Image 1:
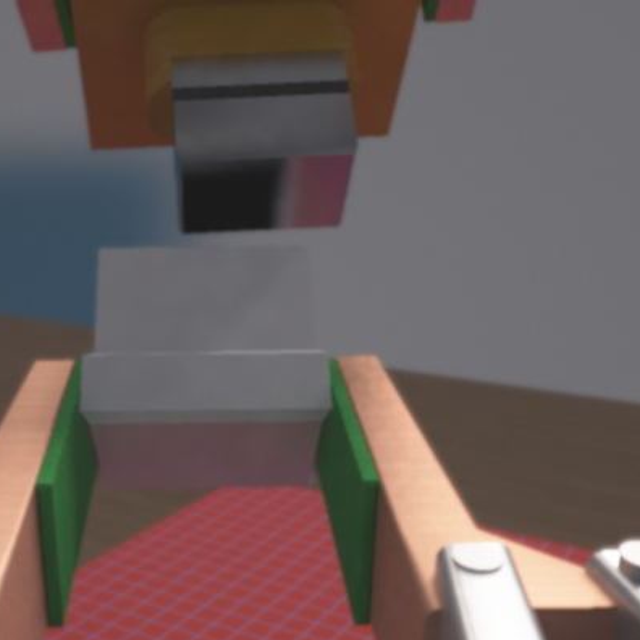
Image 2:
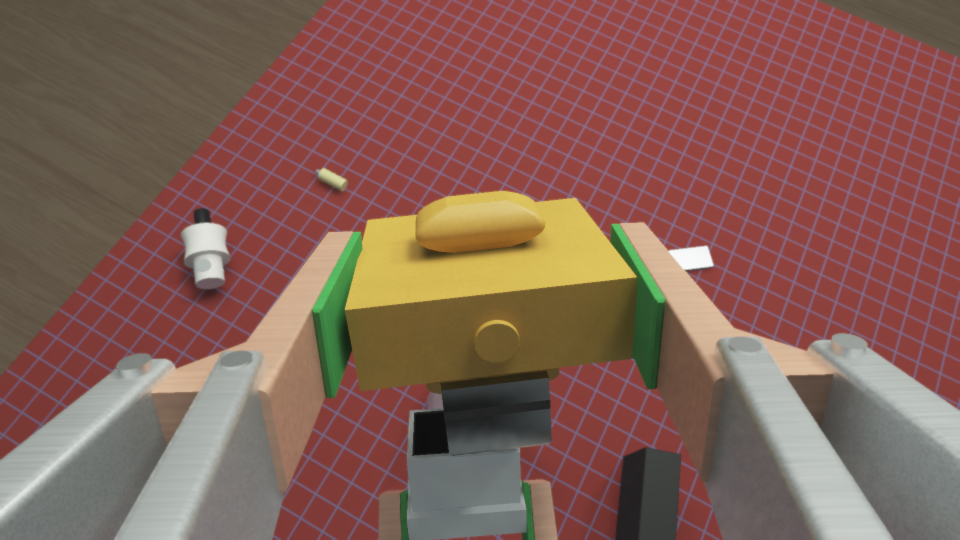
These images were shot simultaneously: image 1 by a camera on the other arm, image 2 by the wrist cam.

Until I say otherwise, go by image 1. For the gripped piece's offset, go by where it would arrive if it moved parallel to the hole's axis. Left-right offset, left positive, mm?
-10.0 mm

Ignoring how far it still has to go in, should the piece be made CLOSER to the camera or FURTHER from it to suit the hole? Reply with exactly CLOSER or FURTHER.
FURTHER

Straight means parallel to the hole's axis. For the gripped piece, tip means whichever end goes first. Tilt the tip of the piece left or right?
Left

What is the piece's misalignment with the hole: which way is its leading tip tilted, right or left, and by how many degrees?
Right, 3.0 degrees
